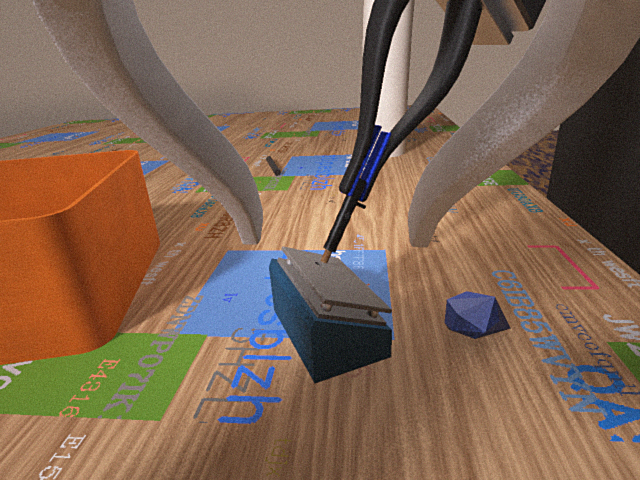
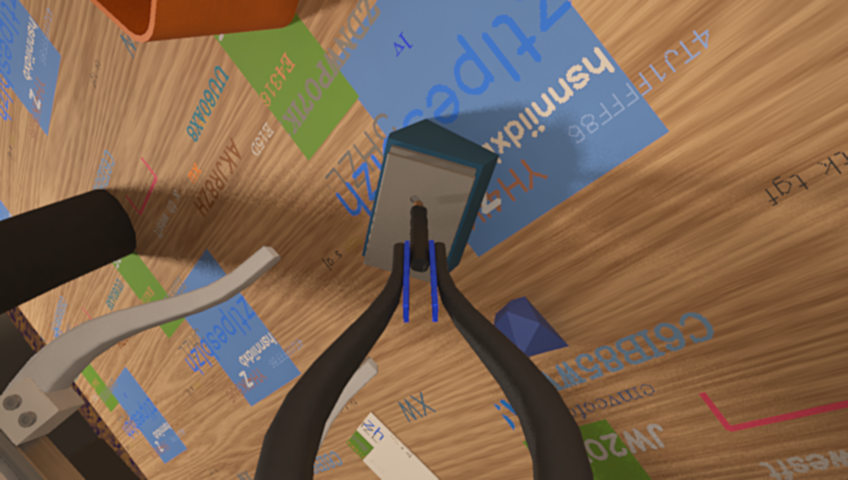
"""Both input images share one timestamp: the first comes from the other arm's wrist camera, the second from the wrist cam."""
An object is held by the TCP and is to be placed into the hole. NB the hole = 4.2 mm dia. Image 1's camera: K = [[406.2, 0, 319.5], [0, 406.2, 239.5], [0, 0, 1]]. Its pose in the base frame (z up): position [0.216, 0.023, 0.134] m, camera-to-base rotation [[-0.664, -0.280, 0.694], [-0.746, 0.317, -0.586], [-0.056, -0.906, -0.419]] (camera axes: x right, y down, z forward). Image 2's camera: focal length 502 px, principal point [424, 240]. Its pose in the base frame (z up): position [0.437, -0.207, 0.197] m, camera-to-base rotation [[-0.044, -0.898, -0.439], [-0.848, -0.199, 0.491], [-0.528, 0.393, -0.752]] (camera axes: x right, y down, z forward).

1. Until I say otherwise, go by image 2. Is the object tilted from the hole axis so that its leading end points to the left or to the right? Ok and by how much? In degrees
7° left
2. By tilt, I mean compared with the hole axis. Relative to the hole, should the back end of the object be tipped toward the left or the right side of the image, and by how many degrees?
Toward the left side, 7 degrees
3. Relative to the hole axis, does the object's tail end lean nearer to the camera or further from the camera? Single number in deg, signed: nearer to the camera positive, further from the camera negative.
7
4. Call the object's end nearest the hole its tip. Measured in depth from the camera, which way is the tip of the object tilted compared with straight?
Away from the camera
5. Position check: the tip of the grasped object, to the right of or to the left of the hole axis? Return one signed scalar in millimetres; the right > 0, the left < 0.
2
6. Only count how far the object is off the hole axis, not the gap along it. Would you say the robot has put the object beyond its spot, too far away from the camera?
Yes
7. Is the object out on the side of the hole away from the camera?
Yes
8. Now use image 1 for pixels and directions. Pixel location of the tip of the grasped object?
[323, 262]
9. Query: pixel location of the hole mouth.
[318, 263]
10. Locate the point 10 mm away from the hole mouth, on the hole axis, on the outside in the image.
[325, 246]
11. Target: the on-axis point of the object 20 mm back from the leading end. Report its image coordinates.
[339, 226]
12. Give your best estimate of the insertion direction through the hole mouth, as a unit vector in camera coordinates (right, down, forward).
[-0.34, 0.91, 0.24]
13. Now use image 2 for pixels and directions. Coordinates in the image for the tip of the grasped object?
[418, 204]
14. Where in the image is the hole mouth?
[414, 199]
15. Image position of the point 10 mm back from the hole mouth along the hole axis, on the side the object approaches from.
[411, 211]
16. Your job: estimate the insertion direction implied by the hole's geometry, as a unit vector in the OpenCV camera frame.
[0.13, -0.56, 0.82]
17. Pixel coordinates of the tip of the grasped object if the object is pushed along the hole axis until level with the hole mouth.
[419, 202]
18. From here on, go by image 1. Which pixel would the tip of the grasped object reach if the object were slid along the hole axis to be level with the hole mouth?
[322, 265]
